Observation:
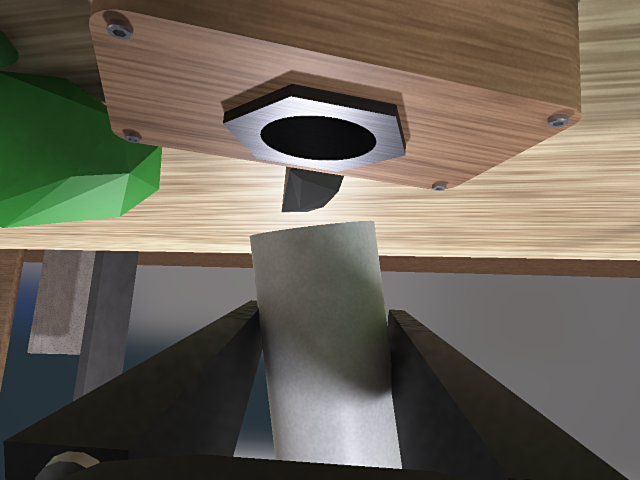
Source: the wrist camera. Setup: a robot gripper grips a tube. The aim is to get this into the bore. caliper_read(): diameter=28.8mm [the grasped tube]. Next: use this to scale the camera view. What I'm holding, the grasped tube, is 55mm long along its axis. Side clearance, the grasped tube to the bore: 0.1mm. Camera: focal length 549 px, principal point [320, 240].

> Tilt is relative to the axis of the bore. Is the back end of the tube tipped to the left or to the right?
right

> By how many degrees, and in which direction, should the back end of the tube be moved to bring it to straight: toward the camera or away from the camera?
10°, toward the camera

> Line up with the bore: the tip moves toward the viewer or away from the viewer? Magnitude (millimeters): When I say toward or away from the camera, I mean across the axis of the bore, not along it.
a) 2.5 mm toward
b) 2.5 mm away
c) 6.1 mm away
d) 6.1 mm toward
c

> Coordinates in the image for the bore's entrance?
[318, 140]

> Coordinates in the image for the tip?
[312, 229]

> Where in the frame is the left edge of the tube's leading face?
[250, 236]

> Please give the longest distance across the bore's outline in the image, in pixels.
116 px

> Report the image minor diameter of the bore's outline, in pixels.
44 px

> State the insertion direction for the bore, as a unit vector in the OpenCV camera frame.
[0.07, -0.98, 0.20]

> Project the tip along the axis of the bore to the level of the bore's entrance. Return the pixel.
[319, 130]
